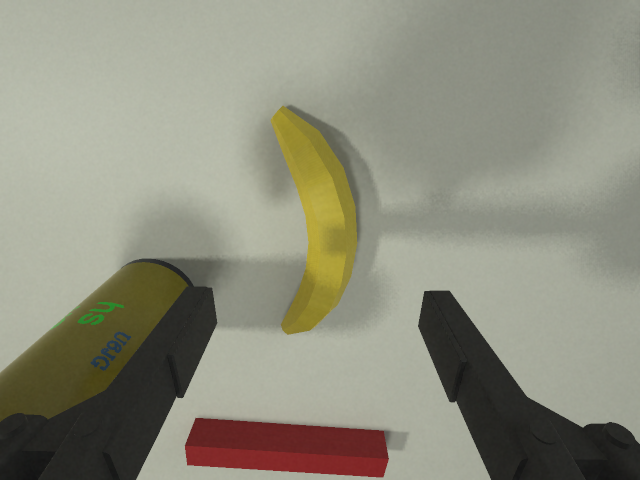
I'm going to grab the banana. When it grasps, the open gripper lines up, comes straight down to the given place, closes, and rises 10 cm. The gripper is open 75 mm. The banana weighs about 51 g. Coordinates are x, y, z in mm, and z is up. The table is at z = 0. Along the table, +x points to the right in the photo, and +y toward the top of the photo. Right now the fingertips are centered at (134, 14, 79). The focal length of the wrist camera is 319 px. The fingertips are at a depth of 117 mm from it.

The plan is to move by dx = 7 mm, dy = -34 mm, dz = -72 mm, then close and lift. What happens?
It's held firmly, and lifts cleanly.

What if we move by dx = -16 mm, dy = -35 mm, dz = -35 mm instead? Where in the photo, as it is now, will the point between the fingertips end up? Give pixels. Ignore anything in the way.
(286, 323)

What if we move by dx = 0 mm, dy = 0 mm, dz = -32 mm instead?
(318, 264)
